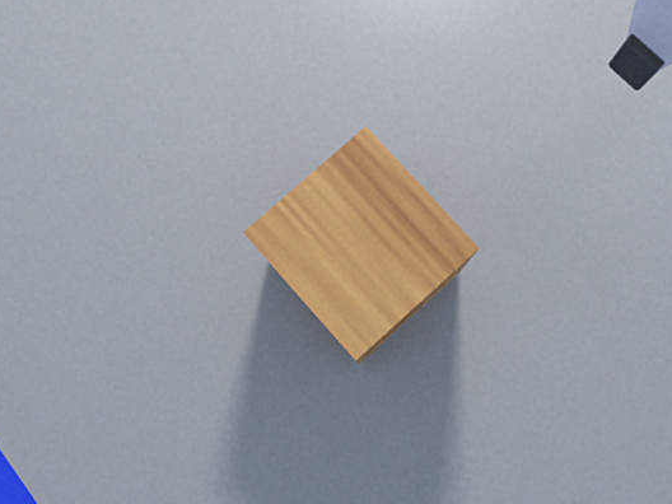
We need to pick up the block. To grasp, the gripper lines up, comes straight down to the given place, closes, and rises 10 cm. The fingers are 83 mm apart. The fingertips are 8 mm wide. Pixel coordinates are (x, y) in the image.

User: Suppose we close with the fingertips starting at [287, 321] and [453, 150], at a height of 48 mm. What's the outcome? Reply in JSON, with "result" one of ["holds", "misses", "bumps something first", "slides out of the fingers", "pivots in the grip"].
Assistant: {"result": "holds"}
